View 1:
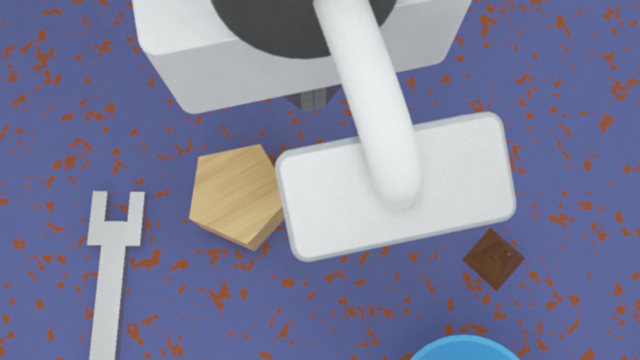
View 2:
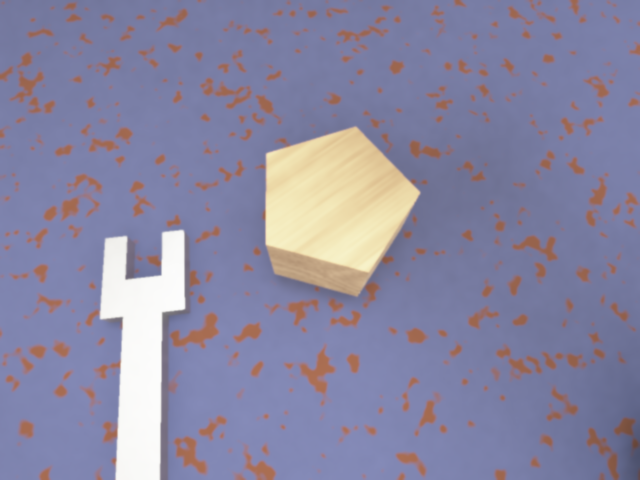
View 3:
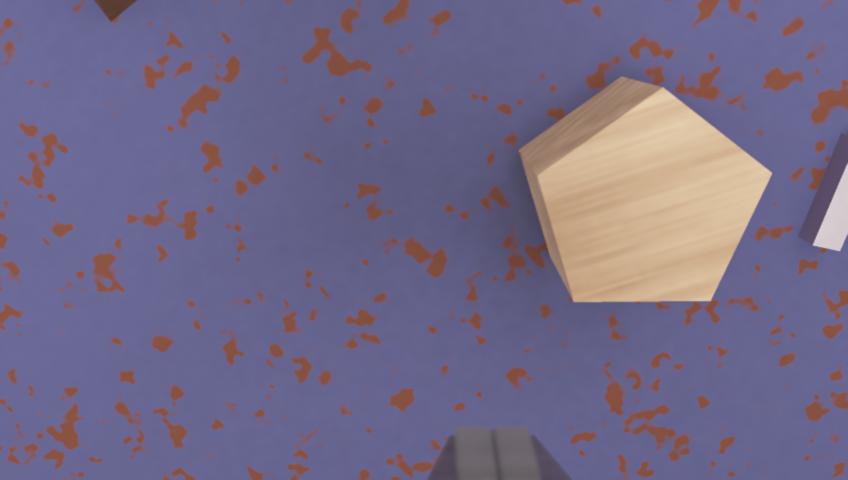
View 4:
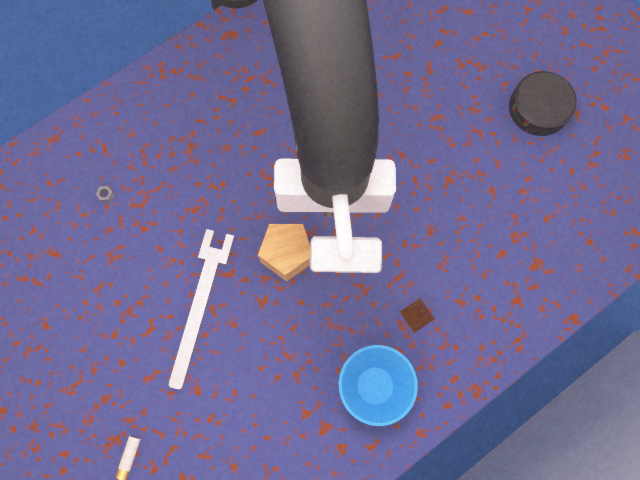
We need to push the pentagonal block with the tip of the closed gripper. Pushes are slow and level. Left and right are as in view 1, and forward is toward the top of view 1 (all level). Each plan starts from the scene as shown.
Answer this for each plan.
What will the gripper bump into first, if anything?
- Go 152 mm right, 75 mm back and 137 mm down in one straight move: The pyramid
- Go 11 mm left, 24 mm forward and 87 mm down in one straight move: Nothing
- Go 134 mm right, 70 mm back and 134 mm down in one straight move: The pyramid
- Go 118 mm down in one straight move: Nothing
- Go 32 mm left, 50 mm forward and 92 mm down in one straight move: Nothing
